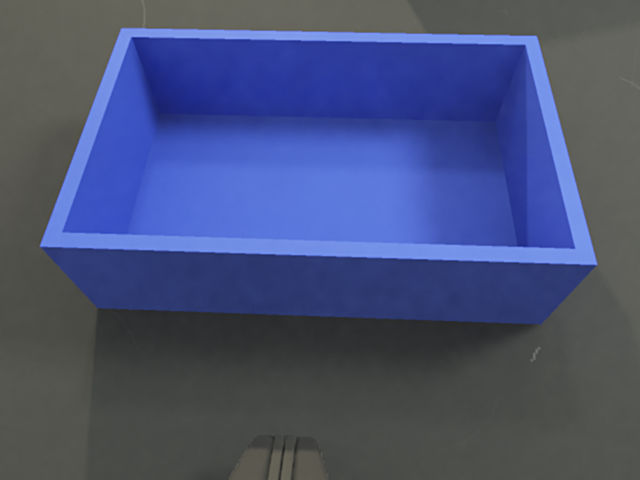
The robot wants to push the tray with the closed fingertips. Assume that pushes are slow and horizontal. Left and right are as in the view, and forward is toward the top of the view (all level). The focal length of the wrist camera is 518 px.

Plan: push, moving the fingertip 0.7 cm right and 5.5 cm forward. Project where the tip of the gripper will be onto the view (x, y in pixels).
(315, 238)

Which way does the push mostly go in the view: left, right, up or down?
up

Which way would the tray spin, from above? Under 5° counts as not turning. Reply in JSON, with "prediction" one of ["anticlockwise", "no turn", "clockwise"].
{"prediction": "no turn"}

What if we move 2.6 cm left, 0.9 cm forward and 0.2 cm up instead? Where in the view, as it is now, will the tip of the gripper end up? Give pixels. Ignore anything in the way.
(176, 402)

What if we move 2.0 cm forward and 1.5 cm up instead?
(284, 337)
